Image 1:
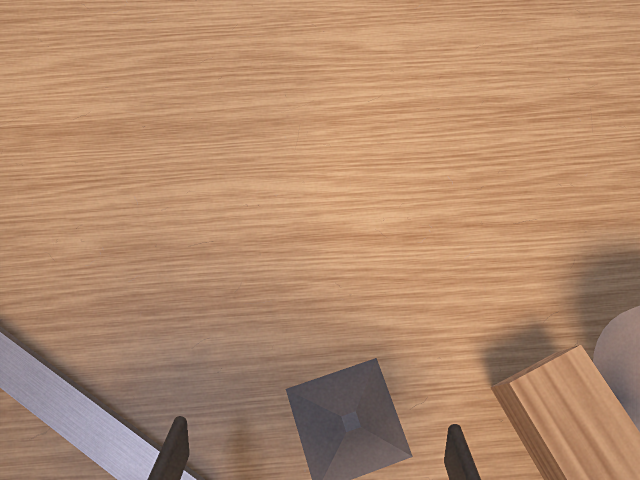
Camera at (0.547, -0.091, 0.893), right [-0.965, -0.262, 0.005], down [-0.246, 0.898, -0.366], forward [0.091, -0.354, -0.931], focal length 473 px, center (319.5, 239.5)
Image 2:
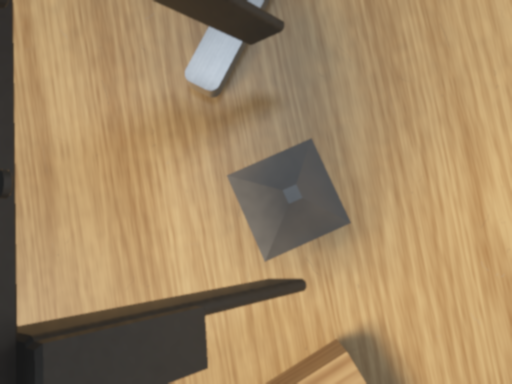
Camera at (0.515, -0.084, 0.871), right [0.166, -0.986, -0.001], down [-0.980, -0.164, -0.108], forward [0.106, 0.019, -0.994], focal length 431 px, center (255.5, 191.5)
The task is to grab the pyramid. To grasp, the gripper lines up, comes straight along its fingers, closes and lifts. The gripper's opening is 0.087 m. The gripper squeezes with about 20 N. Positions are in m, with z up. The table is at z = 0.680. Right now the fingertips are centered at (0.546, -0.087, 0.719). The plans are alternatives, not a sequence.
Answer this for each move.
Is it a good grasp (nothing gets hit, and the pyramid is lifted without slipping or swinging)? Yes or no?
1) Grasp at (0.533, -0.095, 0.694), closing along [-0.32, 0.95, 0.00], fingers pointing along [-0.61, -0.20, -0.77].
No
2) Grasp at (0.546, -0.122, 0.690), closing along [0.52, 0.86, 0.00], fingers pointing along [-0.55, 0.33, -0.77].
No
